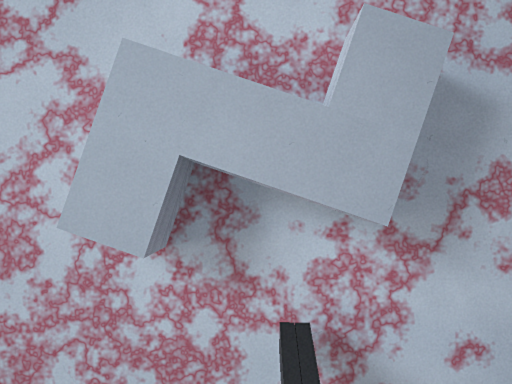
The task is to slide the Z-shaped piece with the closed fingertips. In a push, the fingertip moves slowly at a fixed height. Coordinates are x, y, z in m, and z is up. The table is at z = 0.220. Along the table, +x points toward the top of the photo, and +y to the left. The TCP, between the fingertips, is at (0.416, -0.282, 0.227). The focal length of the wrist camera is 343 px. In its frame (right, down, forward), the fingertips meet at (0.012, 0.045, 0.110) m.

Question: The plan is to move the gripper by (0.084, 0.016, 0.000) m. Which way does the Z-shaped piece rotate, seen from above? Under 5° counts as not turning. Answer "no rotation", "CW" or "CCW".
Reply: CCW
